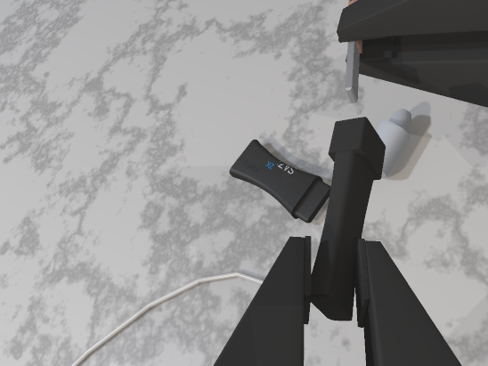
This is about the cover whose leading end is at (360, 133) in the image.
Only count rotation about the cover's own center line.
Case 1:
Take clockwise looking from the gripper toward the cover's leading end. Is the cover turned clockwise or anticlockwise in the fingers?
Anticlockwise
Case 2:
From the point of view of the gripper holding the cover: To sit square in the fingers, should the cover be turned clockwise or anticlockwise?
Clockwise
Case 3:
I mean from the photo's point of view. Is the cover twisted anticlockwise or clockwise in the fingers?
Anticlockwise
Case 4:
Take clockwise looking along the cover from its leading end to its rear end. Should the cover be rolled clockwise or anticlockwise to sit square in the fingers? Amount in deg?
31° anticlockwise
